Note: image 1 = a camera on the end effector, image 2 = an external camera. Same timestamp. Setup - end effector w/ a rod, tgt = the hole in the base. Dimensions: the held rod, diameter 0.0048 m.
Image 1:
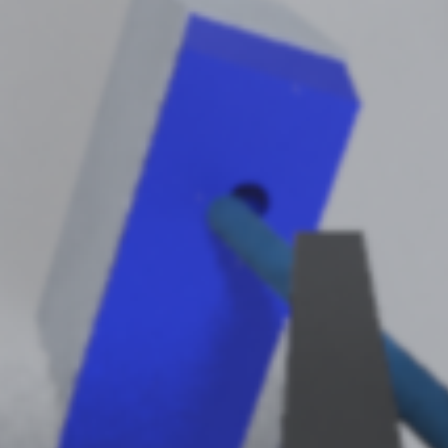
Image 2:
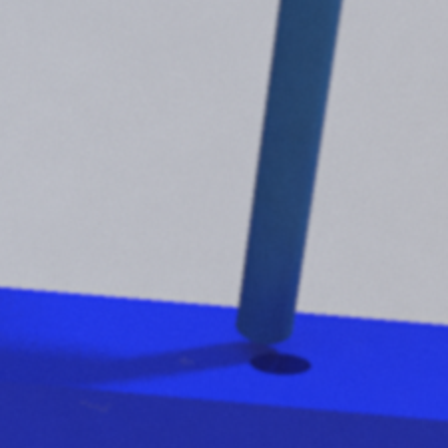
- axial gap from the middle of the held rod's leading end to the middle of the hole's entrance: 2.2 mm
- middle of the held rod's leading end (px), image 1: (225, 214)
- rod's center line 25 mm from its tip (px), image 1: (291, 277)
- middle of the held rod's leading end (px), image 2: (264, 327)
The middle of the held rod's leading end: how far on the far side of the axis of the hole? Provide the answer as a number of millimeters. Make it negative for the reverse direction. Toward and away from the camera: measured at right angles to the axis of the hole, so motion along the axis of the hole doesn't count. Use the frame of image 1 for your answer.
+0.8
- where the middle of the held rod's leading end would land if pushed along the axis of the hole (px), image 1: (225, 209)
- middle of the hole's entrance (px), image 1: (248, 201)
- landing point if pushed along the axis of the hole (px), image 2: (262, 352)
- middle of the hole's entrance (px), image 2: (280, 364)
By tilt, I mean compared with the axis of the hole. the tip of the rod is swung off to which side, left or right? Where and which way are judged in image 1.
left
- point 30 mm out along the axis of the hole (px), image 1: (252, 282)
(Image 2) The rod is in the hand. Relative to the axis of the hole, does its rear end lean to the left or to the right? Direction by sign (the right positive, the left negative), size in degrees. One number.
+4
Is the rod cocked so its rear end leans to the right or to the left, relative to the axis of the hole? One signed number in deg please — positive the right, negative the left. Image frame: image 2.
+4
